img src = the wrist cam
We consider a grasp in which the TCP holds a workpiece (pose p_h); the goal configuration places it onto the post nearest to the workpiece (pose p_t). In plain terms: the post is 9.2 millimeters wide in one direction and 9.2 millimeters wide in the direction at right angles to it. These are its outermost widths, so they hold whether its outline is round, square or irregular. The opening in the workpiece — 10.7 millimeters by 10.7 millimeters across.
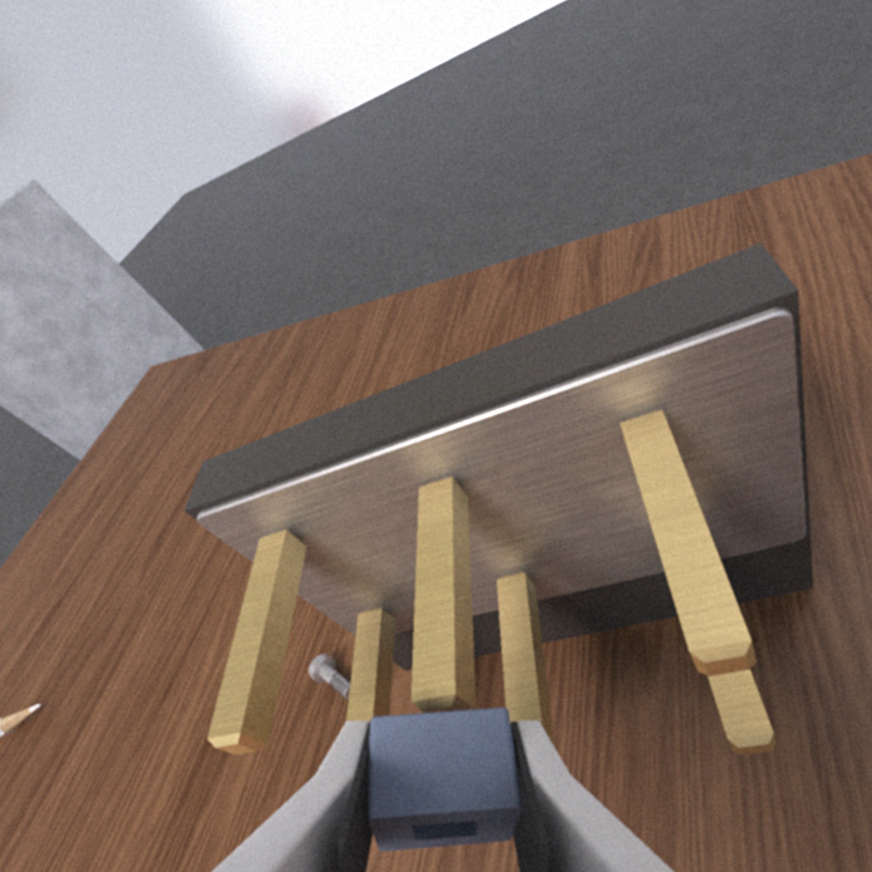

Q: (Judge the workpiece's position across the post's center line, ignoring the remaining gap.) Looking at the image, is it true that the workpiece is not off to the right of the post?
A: Yes
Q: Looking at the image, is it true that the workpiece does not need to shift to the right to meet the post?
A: No
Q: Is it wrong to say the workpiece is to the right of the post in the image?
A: Yes
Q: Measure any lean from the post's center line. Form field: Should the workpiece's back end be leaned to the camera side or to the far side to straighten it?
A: The back end should be leaned 2° to the far side.
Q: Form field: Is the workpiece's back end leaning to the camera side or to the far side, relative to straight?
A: The back end leans 2° to the camera side.
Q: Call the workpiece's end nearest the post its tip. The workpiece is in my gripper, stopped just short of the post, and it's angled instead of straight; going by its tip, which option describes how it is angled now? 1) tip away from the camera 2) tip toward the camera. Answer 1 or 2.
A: 1
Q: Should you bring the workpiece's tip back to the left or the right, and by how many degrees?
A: The right, 4°
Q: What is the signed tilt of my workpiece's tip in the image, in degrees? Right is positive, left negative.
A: -4°
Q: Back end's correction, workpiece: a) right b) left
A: b
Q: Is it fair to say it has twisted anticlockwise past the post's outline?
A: No
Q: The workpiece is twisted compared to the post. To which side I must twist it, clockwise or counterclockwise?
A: Counterclockwise
